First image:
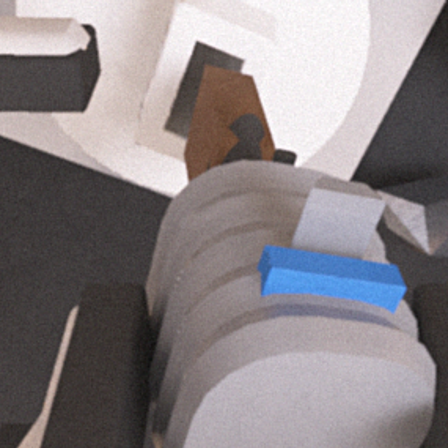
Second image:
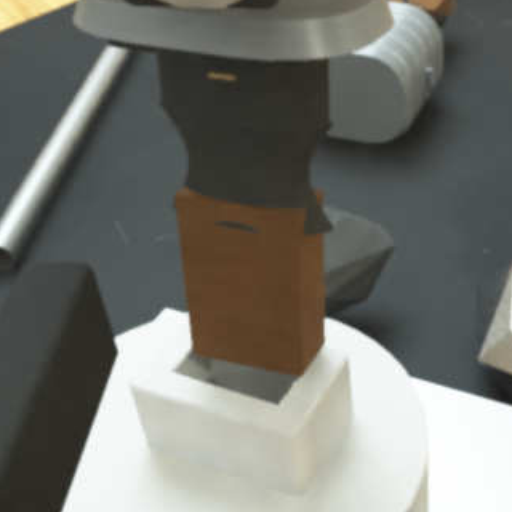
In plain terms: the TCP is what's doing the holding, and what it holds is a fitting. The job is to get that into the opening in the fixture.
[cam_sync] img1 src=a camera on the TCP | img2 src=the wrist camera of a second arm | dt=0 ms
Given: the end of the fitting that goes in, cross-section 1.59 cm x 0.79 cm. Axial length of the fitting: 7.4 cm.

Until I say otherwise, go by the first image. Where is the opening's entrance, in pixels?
[202, 96]
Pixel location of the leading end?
[216, 113]
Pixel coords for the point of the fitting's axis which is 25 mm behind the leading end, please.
[236, 197]
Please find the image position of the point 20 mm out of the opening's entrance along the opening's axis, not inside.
[195, 154]
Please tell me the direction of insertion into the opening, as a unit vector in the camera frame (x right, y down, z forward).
[-0.01, -0.67, 0.74]
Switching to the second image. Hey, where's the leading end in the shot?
[259, 351]
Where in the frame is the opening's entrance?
[239, 367]
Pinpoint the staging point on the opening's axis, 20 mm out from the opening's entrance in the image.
[215, 245]
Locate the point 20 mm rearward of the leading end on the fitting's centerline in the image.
[251, 216]
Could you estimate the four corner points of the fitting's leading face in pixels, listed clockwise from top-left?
[221, 327], [322, 348], [301, 377], [195, 355]
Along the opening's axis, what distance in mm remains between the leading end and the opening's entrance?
0.8 mm
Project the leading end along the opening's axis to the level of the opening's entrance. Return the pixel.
[260, 356]
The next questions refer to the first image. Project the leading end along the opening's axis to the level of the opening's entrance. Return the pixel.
[216, 111]
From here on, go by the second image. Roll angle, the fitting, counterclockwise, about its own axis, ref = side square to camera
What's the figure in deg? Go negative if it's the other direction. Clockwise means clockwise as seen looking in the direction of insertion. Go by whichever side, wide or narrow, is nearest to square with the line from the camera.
-26
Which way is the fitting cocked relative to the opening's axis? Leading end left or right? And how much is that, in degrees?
5 degrees left
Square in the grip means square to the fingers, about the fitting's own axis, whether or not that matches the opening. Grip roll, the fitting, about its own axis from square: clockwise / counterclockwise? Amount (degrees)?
17 degrees clockwise
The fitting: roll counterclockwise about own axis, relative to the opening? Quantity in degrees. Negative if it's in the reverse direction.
6
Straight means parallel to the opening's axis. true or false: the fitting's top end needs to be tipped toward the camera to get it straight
true
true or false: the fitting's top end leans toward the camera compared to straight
false
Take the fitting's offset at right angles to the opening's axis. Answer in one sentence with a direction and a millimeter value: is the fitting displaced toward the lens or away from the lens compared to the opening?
It is displaced 1.5 mm away from the lens.
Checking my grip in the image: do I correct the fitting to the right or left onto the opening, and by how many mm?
Left, 3.0 mm
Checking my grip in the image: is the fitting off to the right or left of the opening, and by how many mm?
Right, 3.0 mm
